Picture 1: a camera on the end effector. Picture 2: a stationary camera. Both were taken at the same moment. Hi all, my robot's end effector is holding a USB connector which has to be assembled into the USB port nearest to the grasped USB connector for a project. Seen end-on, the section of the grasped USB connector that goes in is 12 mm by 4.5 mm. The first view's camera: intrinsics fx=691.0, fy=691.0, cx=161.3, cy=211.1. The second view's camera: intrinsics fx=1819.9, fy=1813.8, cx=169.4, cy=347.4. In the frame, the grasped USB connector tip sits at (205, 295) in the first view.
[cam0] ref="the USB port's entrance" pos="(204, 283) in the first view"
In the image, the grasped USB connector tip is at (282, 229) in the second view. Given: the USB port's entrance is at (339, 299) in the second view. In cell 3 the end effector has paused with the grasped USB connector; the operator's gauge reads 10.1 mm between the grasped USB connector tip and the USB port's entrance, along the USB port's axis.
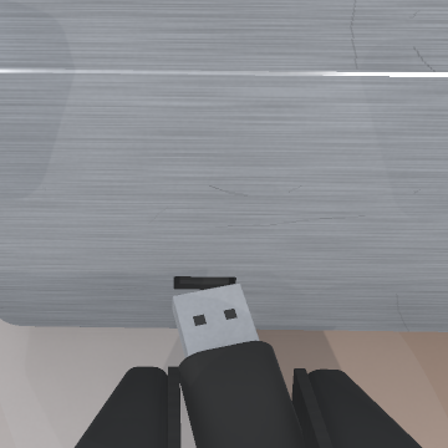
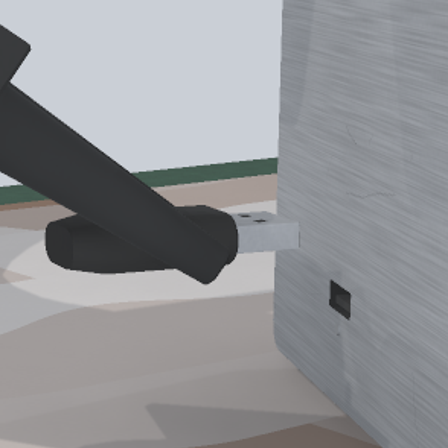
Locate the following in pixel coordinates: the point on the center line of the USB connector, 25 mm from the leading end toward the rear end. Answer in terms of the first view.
(247, 434)
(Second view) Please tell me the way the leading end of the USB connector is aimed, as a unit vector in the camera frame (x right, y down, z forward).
[0.91, -0.09, 0.41]
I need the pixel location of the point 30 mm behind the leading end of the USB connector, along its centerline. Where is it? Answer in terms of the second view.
(116, 241)
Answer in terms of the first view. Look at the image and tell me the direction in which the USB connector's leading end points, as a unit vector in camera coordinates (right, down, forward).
[-0.21, -0.77, 0.60]
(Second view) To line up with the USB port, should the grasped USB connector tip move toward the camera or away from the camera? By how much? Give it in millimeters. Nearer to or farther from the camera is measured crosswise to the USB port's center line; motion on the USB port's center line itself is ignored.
Away, 1.8 mm
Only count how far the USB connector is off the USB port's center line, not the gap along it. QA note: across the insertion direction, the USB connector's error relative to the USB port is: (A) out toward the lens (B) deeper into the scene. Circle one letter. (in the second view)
A
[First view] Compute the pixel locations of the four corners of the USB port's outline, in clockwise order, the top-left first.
(173, 276), (236, 277), (234, 290), (173, 289)
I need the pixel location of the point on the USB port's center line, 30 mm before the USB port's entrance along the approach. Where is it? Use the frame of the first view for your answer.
(208, 433)
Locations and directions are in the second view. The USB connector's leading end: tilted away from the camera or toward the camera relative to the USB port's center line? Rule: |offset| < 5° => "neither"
Away
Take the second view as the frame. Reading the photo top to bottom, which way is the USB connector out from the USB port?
Toward the top
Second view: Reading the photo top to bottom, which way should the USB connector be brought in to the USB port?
Toward the bottom
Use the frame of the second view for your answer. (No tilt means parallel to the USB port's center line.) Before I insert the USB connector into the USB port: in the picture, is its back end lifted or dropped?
Dropped
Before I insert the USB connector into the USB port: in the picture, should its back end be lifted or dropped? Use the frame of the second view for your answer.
Lifted
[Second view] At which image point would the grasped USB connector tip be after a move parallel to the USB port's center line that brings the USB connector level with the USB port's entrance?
(341, 228)
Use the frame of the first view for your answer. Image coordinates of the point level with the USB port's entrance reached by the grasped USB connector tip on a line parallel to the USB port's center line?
(204, 247)
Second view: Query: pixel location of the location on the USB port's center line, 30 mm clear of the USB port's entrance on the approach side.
(164, 304)
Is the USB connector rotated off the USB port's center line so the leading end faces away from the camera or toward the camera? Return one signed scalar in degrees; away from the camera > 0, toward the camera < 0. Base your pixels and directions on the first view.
-1
